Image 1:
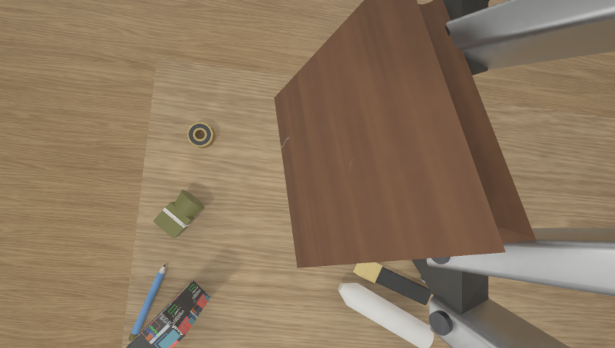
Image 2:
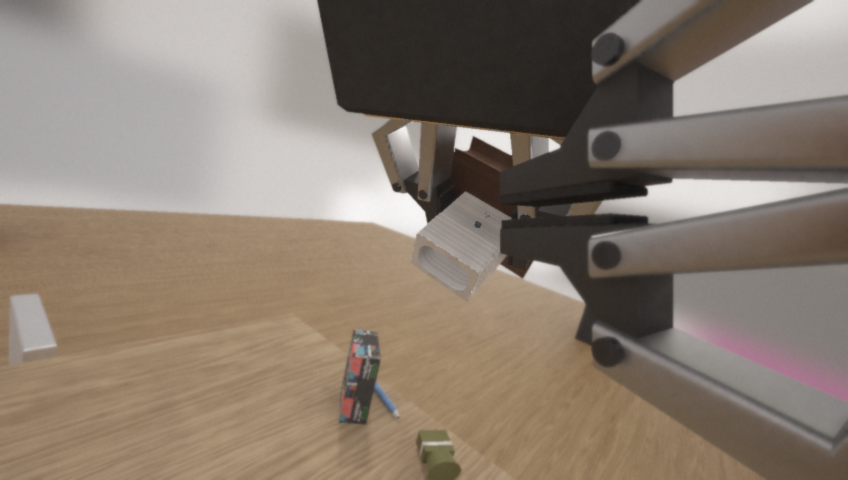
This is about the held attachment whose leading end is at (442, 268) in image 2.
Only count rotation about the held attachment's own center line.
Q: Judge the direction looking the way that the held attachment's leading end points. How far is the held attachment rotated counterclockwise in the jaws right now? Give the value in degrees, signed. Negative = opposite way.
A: 18
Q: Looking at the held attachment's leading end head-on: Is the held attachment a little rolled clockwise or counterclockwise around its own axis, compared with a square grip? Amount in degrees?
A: Clockwise, 18°
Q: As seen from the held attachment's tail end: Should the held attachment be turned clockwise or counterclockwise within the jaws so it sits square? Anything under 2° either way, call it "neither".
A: Clockwise
